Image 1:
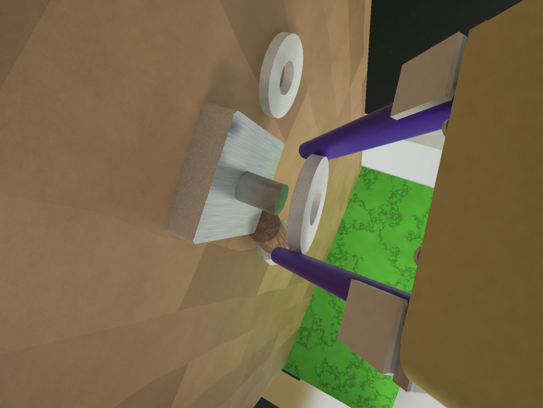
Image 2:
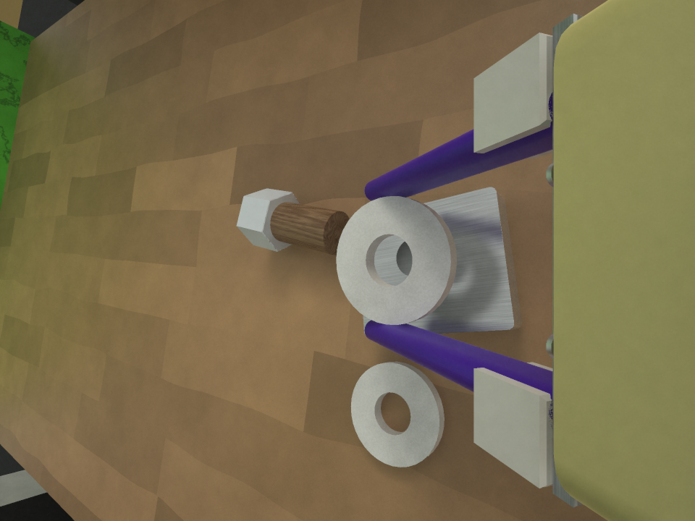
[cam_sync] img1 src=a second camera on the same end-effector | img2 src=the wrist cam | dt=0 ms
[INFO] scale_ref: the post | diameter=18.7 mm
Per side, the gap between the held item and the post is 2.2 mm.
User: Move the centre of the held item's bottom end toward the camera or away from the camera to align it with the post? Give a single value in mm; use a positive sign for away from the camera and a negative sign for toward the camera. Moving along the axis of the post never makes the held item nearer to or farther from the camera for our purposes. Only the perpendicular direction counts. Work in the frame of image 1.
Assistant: -3.5

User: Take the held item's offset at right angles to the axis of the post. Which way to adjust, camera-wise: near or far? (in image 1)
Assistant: Near.

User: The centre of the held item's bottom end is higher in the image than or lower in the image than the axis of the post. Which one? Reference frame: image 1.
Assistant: higher

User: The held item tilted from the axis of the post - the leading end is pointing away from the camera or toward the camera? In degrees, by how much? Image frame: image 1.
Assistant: toward, 1 degree
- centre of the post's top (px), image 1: (281, 200)
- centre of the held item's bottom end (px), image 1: (303, 202)
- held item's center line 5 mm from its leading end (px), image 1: (311, 204)
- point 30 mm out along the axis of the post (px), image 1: (330, 218)
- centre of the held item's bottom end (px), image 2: (396, 260)
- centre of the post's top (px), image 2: (413, 257)
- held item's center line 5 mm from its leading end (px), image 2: (390, 260)
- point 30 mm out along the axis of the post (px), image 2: (383, 247)
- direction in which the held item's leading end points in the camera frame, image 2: [0.57, 0.00, 0.82]
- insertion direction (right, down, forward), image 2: [0.56, 0.12, 0.82]
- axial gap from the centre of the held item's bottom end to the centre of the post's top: 11.6 mm
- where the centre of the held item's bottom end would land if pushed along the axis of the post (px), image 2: (407, 263)
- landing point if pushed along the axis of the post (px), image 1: (284, 196)
